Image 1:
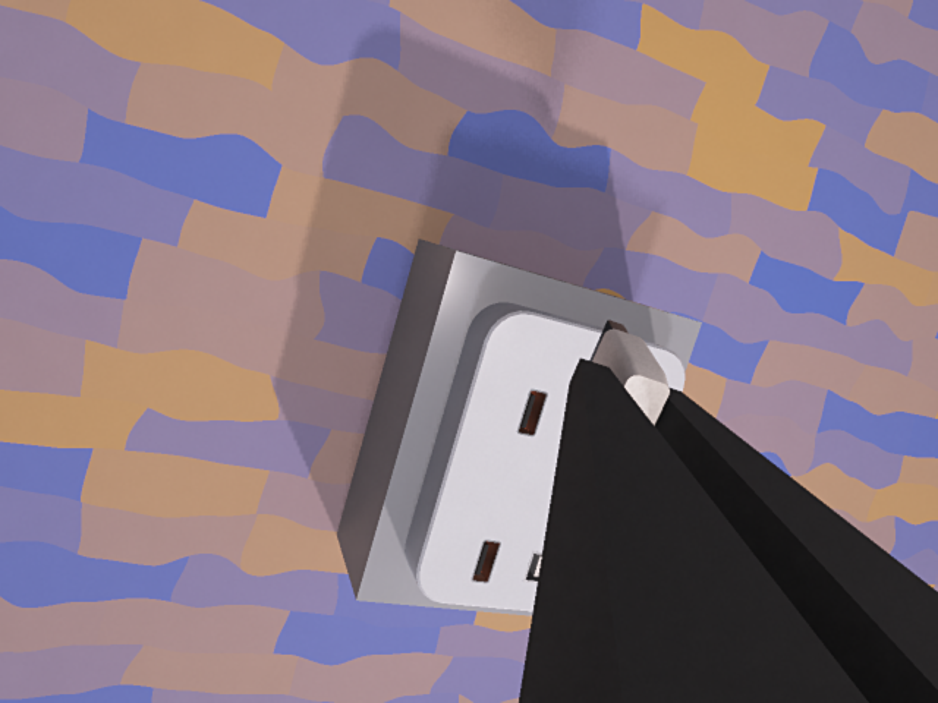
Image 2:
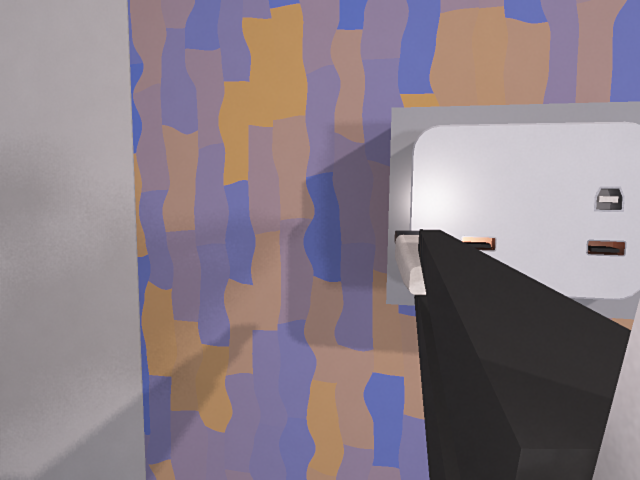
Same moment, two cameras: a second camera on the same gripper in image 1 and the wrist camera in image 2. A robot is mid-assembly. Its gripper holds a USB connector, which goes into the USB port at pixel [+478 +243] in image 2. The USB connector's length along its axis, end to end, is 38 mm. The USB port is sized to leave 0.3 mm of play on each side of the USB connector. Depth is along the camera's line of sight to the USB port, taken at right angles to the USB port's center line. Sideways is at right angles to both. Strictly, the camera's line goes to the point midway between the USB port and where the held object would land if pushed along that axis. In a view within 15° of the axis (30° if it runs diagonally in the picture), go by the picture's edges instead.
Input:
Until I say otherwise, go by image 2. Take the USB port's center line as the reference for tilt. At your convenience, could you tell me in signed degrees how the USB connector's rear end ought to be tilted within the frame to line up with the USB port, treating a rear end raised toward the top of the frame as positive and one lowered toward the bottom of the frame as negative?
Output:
+16°
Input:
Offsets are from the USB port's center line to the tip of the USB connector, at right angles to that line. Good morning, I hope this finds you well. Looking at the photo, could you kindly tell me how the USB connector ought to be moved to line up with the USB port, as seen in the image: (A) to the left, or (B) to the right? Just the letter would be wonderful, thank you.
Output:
B
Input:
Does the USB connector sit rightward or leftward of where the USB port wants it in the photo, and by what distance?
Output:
Leftward, 26 mm
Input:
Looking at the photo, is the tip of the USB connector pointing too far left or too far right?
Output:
It's pointing too far left.
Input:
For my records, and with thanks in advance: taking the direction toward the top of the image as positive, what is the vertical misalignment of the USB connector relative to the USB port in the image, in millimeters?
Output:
+4 mm
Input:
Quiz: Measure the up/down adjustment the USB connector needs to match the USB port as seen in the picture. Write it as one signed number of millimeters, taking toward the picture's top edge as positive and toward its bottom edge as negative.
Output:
-4 mm
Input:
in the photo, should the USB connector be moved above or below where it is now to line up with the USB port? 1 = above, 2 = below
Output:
2
